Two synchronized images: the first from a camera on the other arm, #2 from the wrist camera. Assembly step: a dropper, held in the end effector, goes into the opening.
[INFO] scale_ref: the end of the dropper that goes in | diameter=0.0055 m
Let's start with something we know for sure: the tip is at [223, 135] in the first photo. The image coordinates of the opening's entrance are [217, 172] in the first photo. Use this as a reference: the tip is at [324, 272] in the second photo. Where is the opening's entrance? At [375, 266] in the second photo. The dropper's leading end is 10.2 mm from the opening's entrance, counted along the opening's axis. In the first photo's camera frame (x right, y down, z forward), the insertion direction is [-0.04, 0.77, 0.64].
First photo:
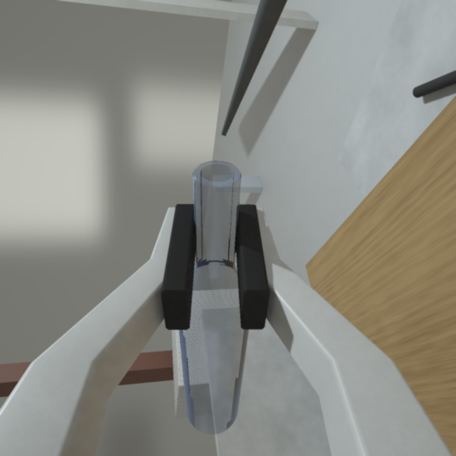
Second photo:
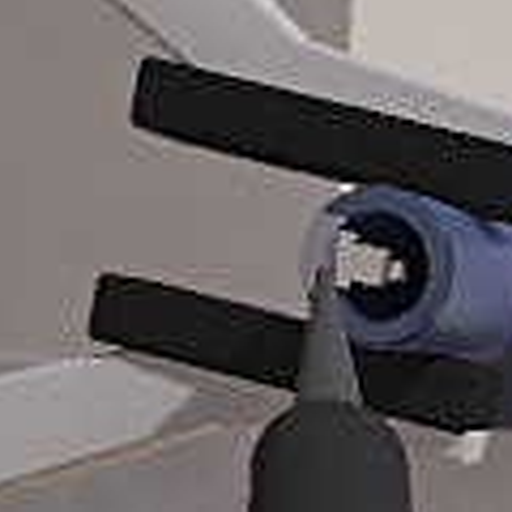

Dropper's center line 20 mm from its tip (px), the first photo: [257, 42]
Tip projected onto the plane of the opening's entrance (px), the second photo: [362, 280]
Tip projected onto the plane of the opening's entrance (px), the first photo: [222, 174]
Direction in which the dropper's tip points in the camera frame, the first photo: [-0.36, 0.89, 0.28]
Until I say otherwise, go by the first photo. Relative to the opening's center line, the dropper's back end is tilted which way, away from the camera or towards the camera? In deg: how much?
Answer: Away, 22°
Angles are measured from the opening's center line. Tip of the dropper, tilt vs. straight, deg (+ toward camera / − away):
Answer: 22°
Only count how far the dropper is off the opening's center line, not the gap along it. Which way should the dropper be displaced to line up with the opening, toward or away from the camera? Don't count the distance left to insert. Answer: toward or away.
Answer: away
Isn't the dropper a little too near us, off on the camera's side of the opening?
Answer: Yes
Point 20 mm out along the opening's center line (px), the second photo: [297, 249]
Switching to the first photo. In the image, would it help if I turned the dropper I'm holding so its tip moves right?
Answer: Yes
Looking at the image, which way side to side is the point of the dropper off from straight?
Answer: Left
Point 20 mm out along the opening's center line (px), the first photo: [218, 89]
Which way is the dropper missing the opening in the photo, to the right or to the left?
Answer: It's missing it to the right.
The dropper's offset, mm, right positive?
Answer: 1.2 mm
